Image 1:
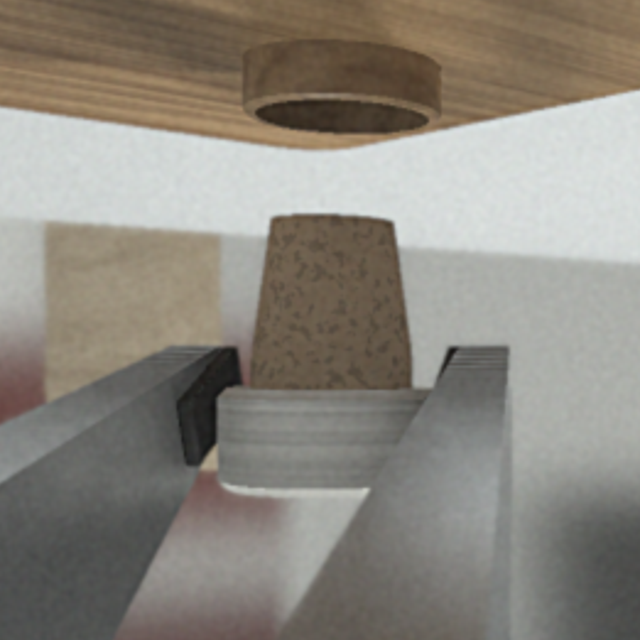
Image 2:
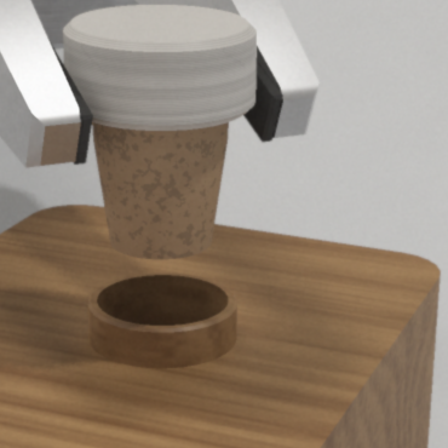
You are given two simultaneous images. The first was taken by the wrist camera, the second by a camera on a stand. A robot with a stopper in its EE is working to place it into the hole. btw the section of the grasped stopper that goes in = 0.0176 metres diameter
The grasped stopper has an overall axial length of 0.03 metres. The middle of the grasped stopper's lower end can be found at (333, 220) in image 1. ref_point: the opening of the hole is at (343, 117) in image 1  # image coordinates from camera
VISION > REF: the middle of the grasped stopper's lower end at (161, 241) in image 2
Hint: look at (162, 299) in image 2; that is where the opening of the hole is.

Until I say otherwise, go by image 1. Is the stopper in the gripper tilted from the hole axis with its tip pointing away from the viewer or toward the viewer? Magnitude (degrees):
0°
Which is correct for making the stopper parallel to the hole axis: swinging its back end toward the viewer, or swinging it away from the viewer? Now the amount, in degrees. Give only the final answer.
0°
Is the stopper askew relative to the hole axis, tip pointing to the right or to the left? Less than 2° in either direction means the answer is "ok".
ok
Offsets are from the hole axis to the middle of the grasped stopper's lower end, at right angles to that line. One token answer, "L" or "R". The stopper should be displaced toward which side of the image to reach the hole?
R
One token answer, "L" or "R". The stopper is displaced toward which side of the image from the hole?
L
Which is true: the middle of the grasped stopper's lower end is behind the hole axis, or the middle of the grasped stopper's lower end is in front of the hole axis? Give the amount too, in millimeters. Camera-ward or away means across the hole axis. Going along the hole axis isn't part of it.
behind, 5 mm
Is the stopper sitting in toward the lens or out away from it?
out
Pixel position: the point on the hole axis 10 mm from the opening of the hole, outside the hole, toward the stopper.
(343, 210)
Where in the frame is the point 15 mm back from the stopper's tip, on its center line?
(333, 354)
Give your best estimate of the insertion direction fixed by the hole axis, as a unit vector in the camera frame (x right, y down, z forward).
[0.00, -1.00, -0.03]
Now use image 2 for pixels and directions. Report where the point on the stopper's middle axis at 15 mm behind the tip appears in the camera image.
(160, 133)
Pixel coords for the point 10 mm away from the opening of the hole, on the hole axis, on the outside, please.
(163, 232)
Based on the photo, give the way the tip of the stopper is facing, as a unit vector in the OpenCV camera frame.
[-0.02, 0.94, 0.33]
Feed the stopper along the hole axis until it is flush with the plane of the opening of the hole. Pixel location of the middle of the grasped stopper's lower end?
(160, 313)
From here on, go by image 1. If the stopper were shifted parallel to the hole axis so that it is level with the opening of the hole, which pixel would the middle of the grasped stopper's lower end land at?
(332, 126)
